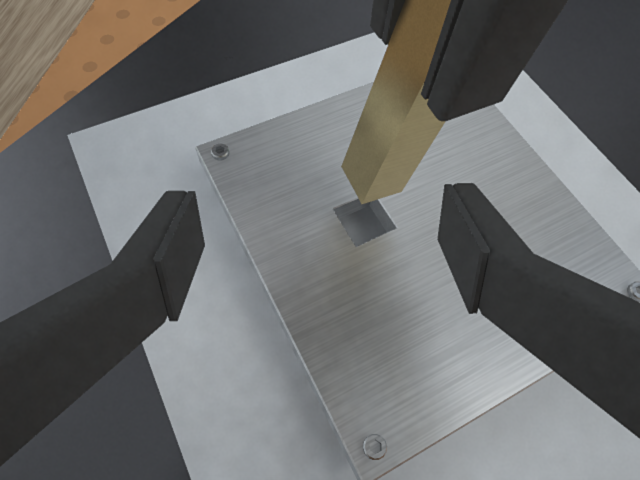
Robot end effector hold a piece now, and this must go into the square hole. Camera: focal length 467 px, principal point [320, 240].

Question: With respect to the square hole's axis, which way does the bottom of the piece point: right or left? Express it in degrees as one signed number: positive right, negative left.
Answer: -8

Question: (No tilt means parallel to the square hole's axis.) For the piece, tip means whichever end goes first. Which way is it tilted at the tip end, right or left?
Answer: left

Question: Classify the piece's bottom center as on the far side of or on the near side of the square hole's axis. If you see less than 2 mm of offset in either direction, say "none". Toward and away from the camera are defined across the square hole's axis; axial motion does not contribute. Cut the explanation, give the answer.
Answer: far side

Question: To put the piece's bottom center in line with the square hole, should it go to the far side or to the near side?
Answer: near side

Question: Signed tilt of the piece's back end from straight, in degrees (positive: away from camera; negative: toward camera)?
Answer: +3°

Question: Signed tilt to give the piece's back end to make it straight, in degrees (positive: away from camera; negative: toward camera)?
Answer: -3°

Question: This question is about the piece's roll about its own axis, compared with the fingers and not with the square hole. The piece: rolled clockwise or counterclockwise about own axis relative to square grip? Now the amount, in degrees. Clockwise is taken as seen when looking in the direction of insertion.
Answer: 0 deg

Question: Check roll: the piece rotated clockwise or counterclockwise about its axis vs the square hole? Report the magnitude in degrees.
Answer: 3 deg clockwise

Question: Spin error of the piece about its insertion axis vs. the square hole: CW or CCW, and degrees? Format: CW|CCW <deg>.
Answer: CW 3

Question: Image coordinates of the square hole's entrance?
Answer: [364, 218]

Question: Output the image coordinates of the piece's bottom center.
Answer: [370, 180]

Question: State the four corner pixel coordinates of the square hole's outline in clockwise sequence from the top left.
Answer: [333, 208], [373, 191], [396, 227], [356, 246]

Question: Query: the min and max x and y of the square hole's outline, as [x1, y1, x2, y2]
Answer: [333, 191, 396, 246]

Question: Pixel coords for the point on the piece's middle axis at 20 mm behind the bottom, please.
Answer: [398, 125]

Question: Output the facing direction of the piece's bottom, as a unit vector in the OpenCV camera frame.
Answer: [-0.19, 0.46, 0.87]

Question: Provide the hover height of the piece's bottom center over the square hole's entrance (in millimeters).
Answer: 11.1

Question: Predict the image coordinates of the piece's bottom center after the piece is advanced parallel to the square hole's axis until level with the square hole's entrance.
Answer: [364, 203]
